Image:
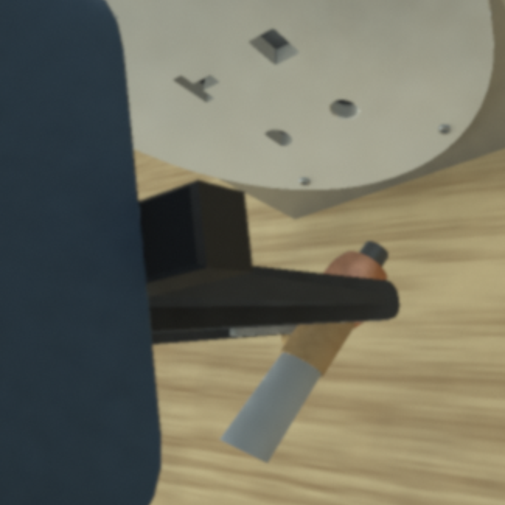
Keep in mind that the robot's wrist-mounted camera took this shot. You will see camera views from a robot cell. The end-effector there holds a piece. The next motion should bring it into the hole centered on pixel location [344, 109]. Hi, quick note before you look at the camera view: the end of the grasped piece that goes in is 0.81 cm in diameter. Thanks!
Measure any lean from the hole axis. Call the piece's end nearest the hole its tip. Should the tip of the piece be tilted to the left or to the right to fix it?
The tip should be tilted to the left.
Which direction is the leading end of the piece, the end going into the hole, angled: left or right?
right
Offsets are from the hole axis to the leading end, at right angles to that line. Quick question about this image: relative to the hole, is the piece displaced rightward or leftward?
It's displaced rightward.
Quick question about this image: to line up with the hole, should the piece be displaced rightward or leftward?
It should be displaced leftward.
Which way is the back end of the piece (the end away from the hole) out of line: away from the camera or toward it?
Toward it
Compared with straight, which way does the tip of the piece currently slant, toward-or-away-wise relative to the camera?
Away from the camera
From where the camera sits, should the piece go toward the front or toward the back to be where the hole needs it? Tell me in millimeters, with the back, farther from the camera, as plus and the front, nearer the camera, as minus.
+8.9 mm
